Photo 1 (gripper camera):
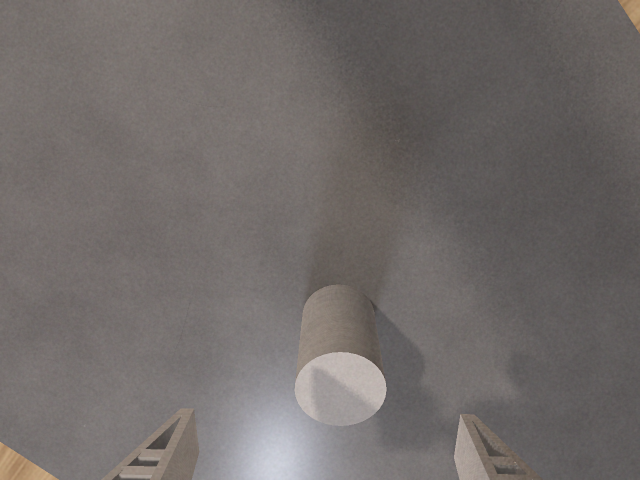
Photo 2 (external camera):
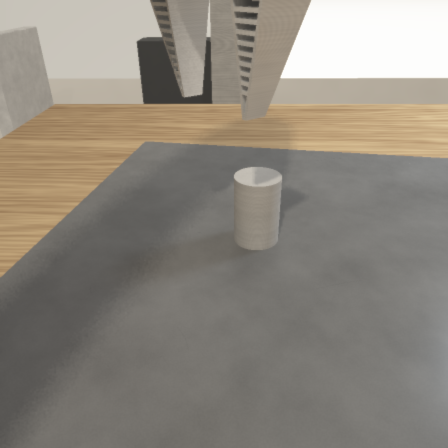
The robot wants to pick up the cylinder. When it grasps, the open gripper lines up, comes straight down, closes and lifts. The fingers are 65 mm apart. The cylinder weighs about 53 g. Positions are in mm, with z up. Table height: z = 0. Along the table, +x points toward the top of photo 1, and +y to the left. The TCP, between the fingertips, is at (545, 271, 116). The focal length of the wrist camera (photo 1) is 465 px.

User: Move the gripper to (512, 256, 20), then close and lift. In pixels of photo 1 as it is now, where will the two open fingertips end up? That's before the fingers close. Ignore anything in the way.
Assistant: (291, 330) and (430, 332)

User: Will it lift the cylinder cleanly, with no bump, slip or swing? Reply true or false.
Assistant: true
